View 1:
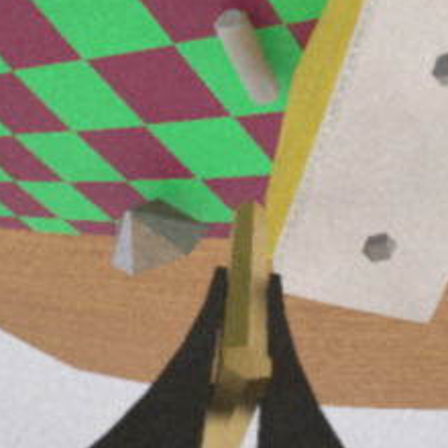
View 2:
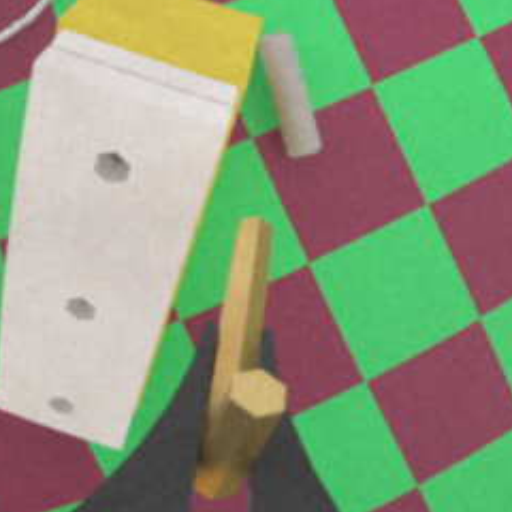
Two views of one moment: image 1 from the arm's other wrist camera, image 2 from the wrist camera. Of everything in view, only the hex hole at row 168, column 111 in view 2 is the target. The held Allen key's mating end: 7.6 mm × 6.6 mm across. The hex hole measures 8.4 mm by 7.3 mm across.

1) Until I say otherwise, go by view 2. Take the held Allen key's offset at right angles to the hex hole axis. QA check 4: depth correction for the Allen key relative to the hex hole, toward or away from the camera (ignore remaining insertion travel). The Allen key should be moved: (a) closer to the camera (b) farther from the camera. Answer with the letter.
a
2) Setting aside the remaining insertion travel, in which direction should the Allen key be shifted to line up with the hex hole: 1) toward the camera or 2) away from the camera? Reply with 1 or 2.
1
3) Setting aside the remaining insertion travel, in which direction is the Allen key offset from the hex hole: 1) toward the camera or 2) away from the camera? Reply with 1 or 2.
2
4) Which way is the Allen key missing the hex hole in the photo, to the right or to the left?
It's missing it to the right.
